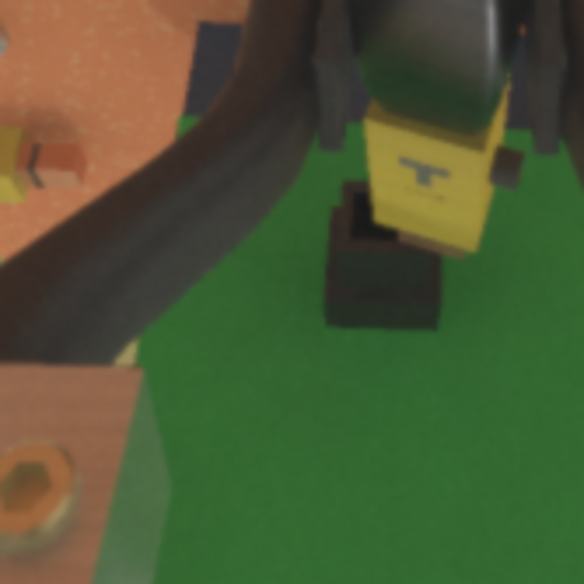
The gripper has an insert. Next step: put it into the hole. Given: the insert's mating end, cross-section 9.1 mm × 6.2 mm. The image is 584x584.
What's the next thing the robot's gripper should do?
Tilt the insert's back end 3° right and 2° away from the camera, pivoting on its tip. Turn it 16° counterclockwise, as seen from its back end. Move the insert 7 mm left and 1 mm away from the camera. Then slide it straight in.
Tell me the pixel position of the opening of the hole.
(386, 216)
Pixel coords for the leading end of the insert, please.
(437, 229)
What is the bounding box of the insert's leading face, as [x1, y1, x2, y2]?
[400, 200, 474, 260]
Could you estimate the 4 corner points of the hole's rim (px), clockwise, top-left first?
(353, 192), (421, 194), (420, 240), (351, 238)
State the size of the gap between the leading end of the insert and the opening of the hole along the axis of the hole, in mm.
1 mm
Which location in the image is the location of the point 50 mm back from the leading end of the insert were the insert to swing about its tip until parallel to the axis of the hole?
(465, 33)
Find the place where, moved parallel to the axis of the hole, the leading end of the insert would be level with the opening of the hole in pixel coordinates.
(437, 231)
